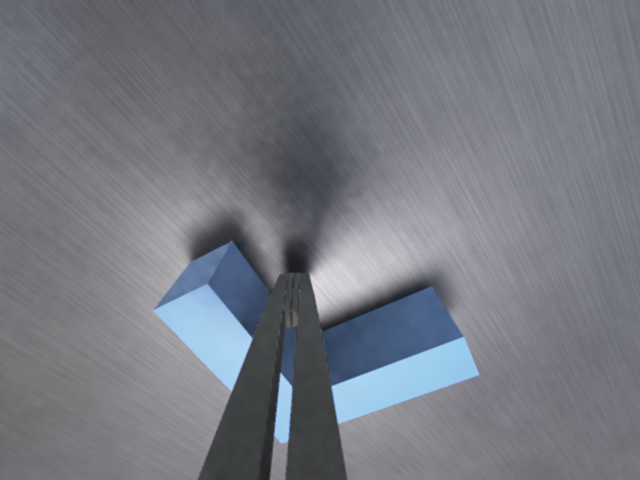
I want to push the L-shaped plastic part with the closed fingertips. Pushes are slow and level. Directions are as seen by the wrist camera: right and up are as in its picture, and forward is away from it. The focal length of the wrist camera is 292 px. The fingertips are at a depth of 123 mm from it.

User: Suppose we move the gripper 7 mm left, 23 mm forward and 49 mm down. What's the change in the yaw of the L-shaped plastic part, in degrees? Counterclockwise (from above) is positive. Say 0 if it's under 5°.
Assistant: 39

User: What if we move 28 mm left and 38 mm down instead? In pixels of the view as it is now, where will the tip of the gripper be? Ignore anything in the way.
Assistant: (229, 369)

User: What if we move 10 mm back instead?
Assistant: (292, 283)

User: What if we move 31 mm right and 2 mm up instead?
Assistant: (368, 274)
